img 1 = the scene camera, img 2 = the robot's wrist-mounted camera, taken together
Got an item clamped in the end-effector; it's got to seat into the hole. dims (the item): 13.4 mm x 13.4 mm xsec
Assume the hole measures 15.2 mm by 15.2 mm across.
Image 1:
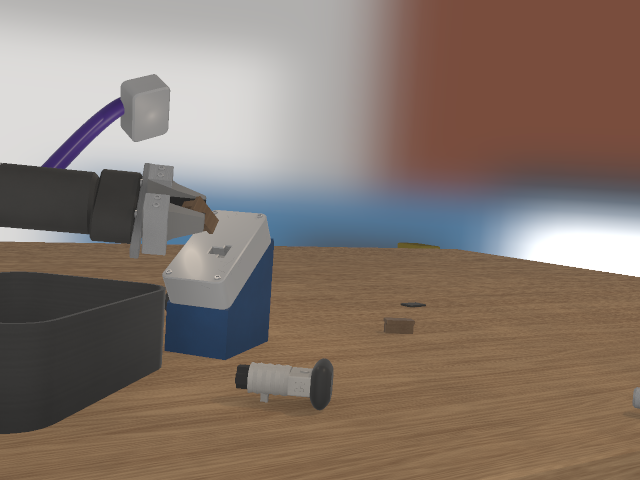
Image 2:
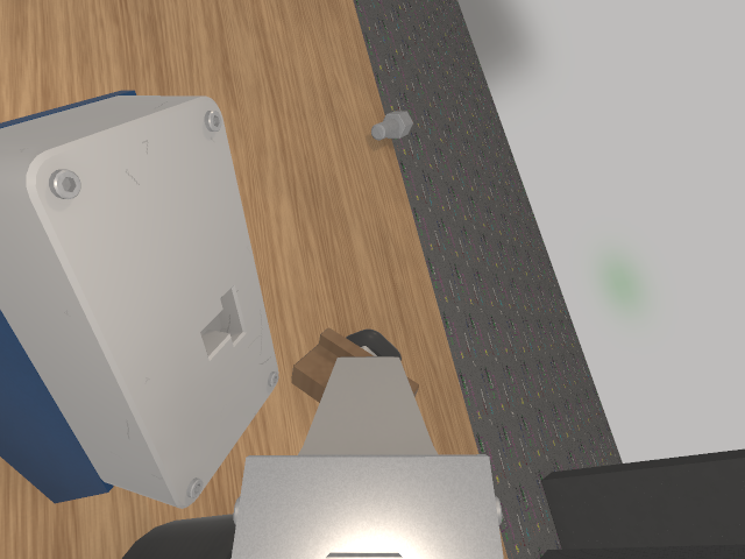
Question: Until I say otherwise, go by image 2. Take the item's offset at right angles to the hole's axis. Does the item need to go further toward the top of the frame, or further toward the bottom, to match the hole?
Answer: Further toward the top
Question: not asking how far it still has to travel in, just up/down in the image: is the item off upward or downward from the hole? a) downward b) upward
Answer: a
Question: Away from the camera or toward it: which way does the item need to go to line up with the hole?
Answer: toward
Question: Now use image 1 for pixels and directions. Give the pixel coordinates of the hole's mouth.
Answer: (218, 250)
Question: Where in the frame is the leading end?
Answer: (209, 228)
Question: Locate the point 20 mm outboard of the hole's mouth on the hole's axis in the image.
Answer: (213, 229)
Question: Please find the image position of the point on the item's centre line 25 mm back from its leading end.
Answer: (191, 205)
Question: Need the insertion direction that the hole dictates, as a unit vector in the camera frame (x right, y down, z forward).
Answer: [0.12, 0.82, 0.56]
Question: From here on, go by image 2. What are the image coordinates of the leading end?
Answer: (308, 358)
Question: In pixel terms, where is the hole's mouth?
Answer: (223, 327)
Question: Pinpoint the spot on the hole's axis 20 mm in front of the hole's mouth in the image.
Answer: (290, 340)
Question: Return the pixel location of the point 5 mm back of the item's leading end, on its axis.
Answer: (324, 369)
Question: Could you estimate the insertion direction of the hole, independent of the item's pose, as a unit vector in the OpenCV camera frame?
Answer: [-0.94, -0.13, 0.31]
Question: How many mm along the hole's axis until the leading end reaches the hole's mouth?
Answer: 24.6 mm
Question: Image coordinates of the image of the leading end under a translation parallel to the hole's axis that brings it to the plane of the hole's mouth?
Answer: (227, 342)
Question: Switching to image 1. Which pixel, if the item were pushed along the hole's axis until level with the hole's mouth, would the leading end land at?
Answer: (215, 254)
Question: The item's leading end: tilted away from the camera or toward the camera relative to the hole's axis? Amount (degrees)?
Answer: away, 6 deg
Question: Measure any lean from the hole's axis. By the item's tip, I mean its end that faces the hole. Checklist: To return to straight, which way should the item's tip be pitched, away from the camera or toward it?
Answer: The tip should be pitched 6° toward the camera.
